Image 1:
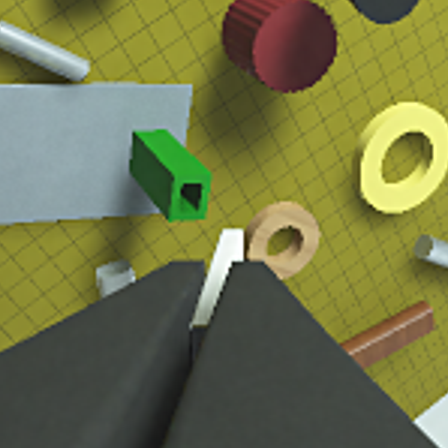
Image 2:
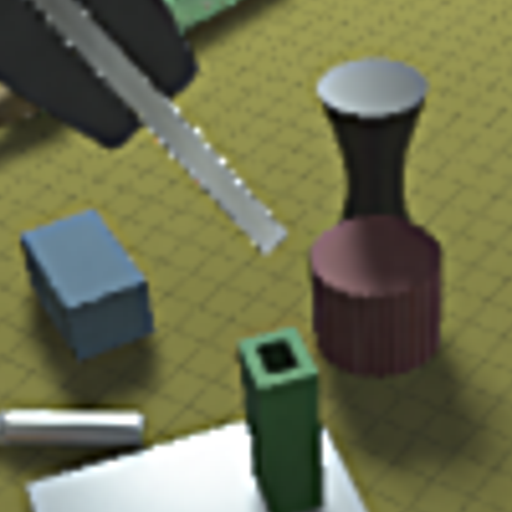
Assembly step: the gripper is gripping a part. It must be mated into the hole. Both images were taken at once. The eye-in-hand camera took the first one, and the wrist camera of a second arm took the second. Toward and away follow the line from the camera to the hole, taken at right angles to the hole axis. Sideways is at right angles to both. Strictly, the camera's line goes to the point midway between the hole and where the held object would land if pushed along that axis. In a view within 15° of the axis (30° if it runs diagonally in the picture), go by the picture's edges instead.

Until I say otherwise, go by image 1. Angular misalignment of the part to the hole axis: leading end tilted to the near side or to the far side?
far side

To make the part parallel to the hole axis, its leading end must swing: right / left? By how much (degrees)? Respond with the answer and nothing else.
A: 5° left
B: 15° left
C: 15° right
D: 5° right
B
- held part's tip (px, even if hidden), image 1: (232,245)
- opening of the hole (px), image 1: (190,198)
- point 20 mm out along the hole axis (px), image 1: (219,230)
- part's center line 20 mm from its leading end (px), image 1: (225,270)
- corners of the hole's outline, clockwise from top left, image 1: (181,183), (203,182), (198,212), (177,213)
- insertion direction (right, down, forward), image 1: [-0.47, -0.45, 0.76]
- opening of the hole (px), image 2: (277,356)
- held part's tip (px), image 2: (269,238)
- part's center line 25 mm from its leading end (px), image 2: (180,139)
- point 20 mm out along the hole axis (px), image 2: (270,271)
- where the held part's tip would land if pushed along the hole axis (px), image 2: (278,357)
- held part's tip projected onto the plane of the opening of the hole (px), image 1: (191,199)

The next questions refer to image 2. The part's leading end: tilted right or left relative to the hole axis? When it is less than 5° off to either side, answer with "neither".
right

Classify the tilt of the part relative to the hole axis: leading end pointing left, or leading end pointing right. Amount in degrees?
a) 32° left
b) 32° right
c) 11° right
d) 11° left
b
